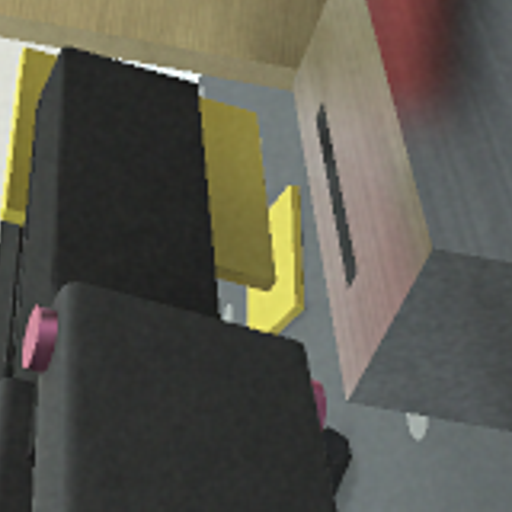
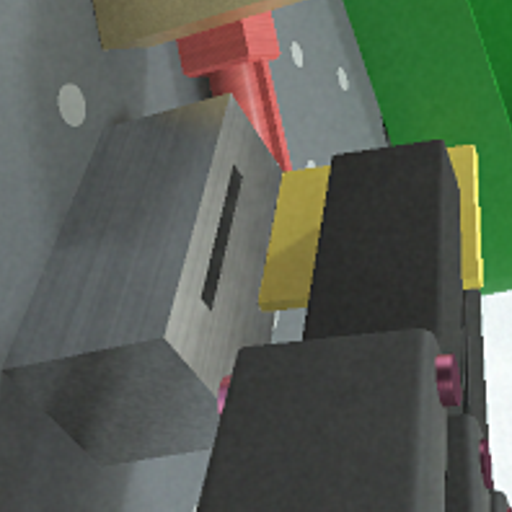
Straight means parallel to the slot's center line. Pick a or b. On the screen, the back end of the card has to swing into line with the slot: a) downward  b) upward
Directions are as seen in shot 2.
b
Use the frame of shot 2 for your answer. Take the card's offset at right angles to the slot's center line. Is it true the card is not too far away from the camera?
Yes
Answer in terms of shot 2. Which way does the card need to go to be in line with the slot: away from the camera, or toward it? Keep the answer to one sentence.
It needs to go away from the camera.
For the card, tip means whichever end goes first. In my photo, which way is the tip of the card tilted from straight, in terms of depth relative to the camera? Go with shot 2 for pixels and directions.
Toward the camera
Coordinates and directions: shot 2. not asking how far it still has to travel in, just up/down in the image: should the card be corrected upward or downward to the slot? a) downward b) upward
b
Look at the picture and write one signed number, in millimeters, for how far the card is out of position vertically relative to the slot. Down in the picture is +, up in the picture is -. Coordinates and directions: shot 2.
+2 mm
